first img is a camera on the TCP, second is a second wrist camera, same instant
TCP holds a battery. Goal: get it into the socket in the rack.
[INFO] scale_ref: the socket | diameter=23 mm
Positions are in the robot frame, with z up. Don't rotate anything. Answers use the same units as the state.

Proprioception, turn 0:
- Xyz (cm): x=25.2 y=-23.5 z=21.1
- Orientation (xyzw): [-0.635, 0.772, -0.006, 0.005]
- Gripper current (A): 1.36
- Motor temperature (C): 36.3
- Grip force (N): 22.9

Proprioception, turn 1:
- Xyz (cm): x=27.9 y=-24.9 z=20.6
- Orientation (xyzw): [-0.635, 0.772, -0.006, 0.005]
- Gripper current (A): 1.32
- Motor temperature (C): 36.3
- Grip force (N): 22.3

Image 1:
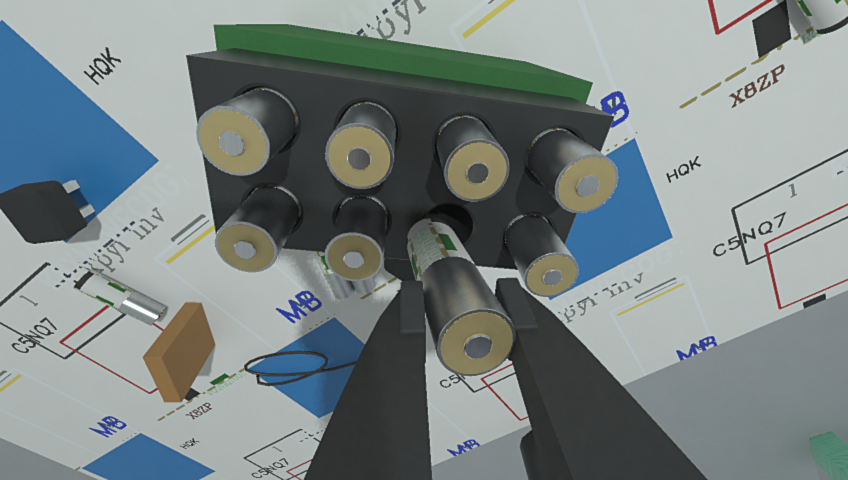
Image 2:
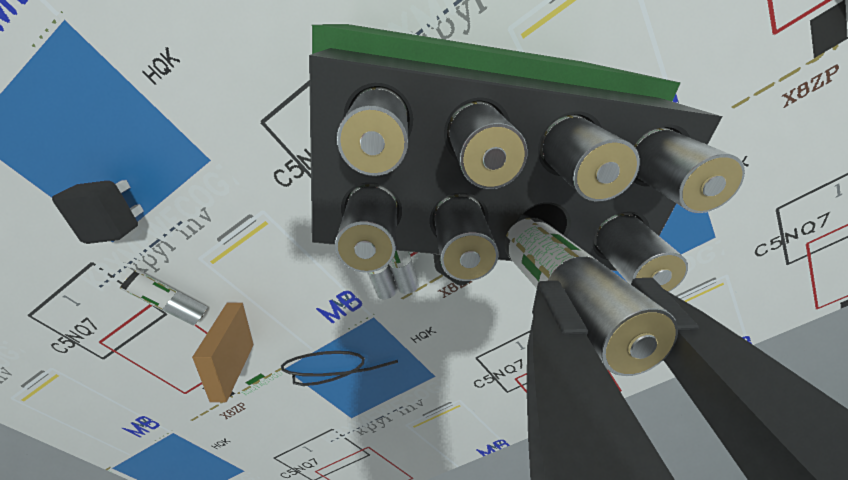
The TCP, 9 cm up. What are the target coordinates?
x=27.9 y=-24.9 z=29.6
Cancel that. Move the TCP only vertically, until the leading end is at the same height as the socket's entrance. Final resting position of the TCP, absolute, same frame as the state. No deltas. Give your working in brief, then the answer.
Now at x=27.9 y=-24.9 z=20.6
Move by x=0.0 y=0.0 z=-0.6
x: 27.9 + 0.0 = 27.9
y: -24.9 + 0.0 = -24.9
z: 20.6 - 0.6 = 20.0
Answer: x=27.9 y=-24.9 z=20.0
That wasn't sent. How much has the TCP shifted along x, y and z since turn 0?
x=2.7 y=-1.4 z=-0.5
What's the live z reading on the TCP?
20.6
